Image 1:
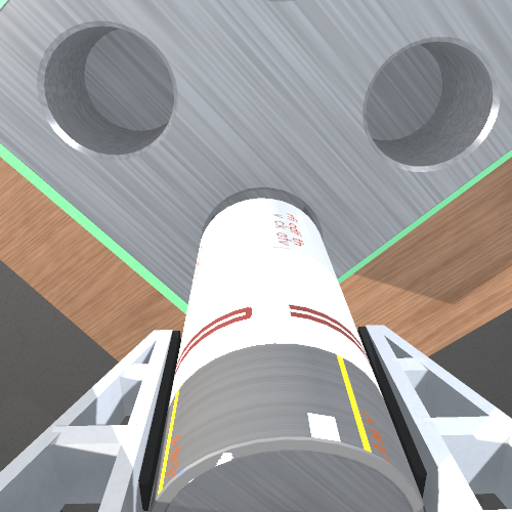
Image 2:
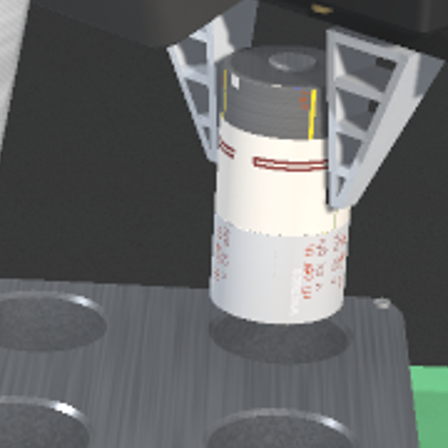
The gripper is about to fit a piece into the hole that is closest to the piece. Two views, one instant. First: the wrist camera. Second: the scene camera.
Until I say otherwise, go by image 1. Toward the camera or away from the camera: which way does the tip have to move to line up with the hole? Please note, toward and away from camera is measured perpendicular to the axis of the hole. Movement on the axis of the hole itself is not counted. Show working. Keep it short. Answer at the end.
Image 1: tip at [261, 254], hole at [262, 244]
Image 2: tip at [276, 297], hole at [280, 332]
Let g be the gap along the axis, d the offset away from image 1's camera, and s the offset to the right in image 1
s ≈ -0.5 mm
In image 1 it looks 2.6 mm out along the axis: 0.51 g + 0.86 d = 2.6
In image 2 it looks 8.6 mm out along the axis: 0.91 g + 0.34 d + 0.24 s = 8.6
Solving: g = 10.9 mm, d = -3.4 mm
Final answer: Away
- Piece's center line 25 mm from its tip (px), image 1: [267, 321]
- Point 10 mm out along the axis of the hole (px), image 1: [263, 263]
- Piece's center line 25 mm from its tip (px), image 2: [283, 204]
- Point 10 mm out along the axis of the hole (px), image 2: [283, 296]
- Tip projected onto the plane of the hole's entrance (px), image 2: [273, 337]
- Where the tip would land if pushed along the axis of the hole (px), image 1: [259, 233]
